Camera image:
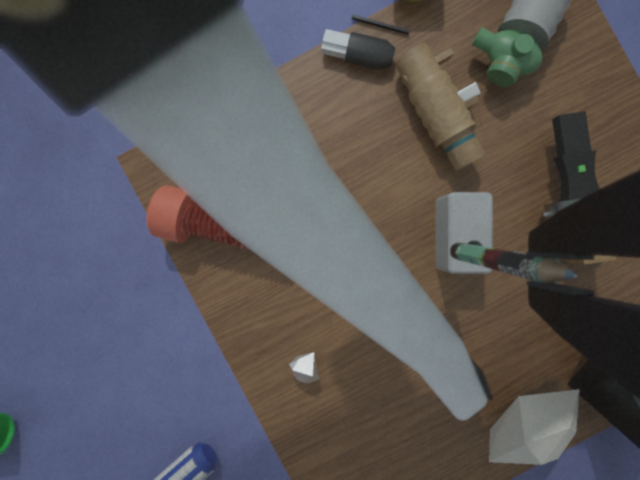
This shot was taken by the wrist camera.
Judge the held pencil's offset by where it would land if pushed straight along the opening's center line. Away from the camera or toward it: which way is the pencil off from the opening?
toward
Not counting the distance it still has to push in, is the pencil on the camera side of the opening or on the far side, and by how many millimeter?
On the camera side, 14 mm.
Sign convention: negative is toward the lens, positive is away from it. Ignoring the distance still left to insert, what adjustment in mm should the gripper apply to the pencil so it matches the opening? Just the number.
14
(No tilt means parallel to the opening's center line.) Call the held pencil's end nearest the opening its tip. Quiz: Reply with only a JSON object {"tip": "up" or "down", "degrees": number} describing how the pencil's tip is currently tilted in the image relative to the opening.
{"tip": "up", "degrees": 2.6}
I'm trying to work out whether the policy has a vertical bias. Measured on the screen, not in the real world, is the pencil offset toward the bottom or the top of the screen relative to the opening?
Bottom
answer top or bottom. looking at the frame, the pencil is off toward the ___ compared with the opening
bottom
